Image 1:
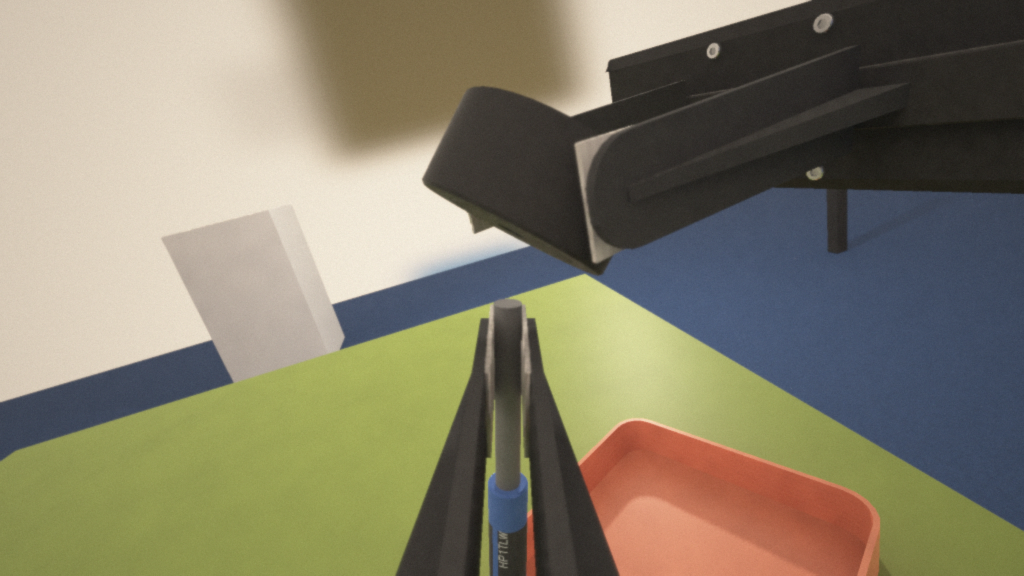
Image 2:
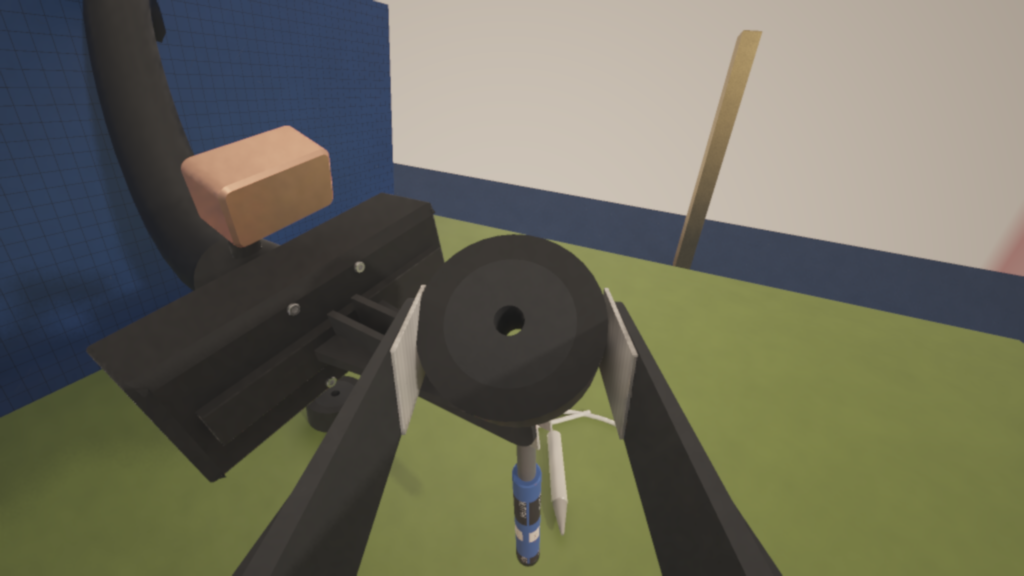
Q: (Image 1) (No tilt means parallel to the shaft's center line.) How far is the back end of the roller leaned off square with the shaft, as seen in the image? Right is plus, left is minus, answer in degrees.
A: 27°

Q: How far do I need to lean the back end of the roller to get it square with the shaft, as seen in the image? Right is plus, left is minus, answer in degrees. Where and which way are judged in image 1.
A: -27°

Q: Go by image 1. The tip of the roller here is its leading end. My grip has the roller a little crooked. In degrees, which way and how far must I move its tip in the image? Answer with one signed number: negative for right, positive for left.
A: -27°

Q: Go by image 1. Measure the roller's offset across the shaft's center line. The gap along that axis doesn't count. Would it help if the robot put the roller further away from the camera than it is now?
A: Yes

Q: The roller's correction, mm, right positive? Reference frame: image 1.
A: -0.9 mm

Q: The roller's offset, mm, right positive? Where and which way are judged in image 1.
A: 0.9 mm

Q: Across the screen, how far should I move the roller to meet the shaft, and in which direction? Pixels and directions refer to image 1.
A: 0.9 mm to the left

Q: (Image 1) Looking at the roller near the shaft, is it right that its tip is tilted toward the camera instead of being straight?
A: Yes

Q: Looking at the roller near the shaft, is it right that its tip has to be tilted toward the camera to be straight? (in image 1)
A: No

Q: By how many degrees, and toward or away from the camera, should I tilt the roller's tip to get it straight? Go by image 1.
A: 13 degrees, away from the camera.
